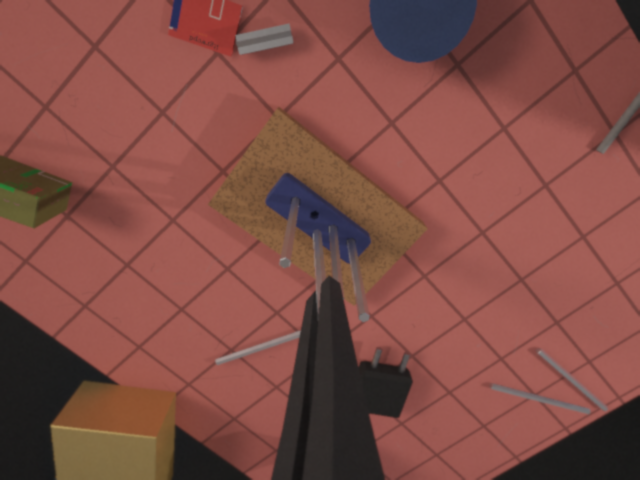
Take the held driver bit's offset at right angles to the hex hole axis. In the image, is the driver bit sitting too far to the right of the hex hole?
Yes

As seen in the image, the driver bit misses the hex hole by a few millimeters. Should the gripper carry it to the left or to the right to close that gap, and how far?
To the left, 1.5 mm

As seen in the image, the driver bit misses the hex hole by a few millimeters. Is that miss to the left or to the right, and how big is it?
To the right, 1.5 mm

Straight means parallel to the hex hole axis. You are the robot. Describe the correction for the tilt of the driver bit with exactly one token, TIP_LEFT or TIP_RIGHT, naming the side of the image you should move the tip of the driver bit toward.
TIP_RIGHT

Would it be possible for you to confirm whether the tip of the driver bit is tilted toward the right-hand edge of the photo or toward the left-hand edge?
It is tilted toward the left-hand edge.

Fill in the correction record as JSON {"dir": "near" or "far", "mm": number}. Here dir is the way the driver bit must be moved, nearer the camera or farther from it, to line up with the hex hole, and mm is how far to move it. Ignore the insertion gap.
{"dir": "near", "mm": 5.3}

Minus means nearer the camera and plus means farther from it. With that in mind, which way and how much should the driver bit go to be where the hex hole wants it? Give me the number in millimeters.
-5.3 mm
